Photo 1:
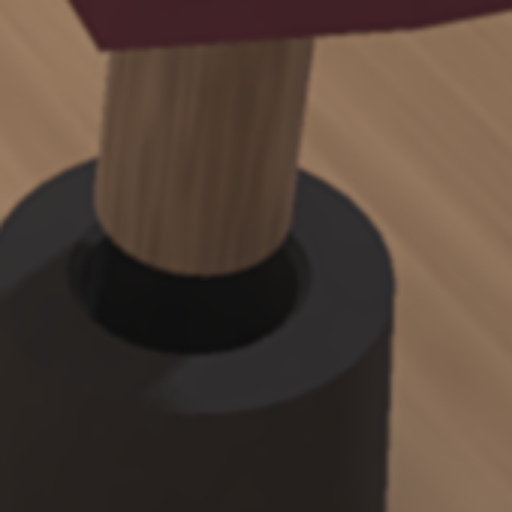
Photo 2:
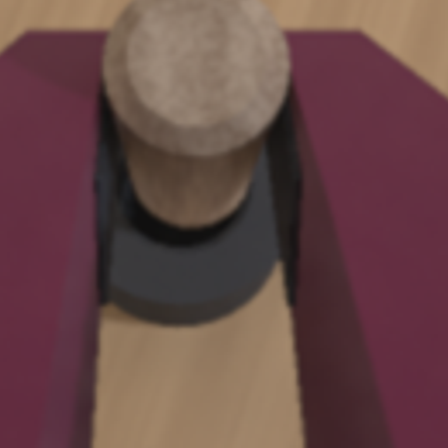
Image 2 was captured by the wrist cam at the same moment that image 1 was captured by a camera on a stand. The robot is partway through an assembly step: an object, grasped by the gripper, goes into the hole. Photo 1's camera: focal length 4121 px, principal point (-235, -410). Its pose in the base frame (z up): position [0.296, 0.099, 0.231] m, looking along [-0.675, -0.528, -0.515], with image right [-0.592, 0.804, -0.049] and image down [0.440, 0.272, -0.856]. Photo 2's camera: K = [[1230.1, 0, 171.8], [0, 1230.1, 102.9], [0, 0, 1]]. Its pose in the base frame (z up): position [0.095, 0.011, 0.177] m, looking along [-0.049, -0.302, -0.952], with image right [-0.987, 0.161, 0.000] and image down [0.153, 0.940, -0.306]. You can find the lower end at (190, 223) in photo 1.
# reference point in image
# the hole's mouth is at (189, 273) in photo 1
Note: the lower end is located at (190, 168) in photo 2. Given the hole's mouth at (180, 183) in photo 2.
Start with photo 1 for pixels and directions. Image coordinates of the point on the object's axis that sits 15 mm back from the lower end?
(207, 77)
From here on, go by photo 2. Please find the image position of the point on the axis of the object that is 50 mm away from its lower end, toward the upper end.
(195, 84)
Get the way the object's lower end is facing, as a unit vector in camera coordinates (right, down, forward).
[0.01, 0.20, 0.98]
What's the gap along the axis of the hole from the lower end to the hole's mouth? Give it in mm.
3.5 mm
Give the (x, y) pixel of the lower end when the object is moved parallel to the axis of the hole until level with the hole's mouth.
(190, 175)
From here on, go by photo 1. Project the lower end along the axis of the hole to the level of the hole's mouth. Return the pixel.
(190, 258)
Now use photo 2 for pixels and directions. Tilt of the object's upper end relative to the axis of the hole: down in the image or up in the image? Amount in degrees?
down, 6 degrees
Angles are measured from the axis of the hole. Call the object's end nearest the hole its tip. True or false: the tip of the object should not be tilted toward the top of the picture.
True
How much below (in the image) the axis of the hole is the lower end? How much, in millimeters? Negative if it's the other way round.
-1.0
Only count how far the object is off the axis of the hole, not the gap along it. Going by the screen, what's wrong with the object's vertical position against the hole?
It's high
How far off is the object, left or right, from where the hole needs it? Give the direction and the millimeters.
1.3 mm right
